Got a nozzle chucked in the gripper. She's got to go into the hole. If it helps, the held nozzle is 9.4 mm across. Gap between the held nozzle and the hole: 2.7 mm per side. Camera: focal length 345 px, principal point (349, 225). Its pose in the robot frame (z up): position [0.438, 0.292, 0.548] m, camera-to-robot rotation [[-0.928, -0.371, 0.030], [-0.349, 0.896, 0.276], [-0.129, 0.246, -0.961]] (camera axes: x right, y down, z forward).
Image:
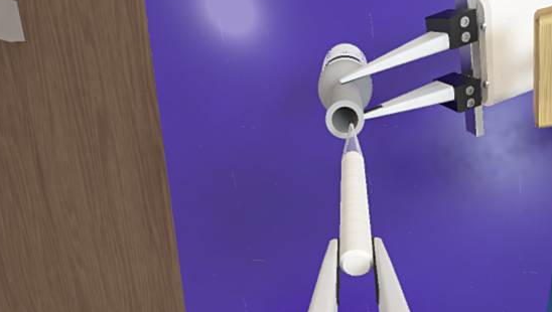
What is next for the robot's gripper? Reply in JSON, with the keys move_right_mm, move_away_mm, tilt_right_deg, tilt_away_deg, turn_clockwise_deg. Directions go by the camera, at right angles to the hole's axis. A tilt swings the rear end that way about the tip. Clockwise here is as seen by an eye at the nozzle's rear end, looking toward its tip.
{"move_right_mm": -3.4, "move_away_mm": -0.1, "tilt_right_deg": 0, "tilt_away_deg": 0, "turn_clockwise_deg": 0}

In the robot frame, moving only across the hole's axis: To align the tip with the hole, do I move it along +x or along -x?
+x

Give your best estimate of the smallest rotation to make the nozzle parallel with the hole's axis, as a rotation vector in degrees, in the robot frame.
[0, 0, 0]

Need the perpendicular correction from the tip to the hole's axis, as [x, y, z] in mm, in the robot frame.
[3.1, 1.2, 0.5]

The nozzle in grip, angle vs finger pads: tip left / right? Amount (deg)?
0°
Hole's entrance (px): (345, 119)
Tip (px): (351, 125)
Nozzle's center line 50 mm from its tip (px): (352, 166)
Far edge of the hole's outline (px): (345, 132)
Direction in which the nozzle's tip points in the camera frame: [-0.01, -0.58, 0.82]
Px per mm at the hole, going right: 1.8
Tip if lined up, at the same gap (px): (344, 125)
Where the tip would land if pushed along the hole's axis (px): (351, 119)
